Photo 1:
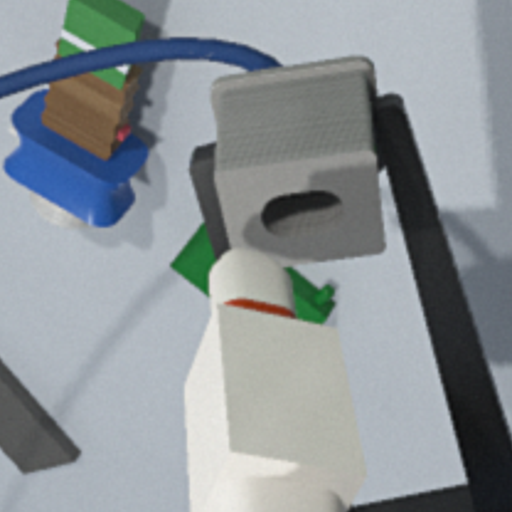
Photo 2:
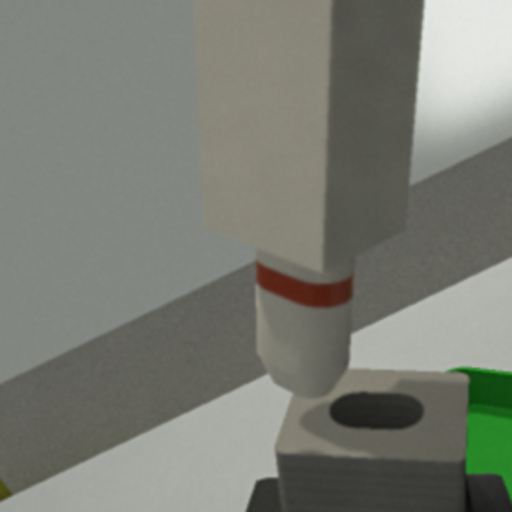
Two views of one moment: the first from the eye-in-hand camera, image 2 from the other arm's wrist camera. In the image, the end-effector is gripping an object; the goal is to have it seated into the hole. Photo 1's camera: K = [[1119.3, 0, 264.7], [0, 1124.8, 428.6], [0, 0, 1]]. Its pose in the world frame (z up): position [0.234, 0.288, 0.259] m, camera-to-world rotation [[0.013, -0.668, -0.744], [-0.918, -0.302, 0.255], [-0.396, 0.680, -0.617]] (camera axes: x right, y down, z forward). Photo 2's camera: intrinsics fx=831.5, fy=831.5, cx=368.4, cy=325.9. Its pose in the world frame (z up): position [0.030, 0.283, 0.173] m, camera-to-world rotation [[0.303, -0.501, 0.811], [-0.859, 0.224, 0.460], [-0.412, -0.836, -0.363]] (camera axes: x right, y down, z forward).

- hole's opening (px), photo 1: (302, 214)
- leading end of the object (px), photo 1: (248, 265)
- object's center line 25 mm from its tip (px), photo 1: (261, 368)
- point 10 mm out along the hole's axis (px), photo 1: (304, 253)
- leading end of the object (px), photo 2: (302, 381)
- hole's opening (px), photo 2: (376, 410)
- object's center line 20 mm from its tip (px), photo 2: (305, 248)
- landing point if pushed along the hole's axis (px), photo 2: (306, 421)
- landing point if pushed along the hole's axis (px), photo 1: (248, 238)

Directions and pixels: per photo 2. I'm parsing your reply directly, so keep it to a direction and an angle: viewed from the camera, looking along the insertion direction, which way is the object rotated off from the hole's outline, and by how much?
clockwise 29°

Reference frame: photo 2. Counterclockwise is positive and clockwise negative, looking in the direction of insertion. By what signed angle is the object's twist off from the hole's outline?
-29°

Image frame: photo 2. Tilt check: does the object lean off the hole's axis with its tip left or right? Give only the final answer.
left

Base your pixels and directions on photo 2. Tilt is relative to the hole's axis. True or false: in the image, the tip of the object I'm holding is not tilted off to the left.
False

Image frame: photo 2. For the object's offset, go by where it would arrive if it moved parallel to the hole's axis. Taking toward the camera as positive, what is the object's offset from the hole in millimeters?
1 mm

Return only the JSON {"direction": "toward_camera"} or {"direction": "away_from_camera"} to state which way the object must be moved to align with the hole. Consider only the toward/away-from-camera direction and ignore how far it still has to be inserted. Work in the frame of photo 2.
{"direction": "away_from_camera"}

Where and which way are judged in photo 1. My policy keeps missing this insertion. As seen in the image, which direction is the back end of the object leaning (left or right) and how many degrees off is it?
Right, 5 degrees
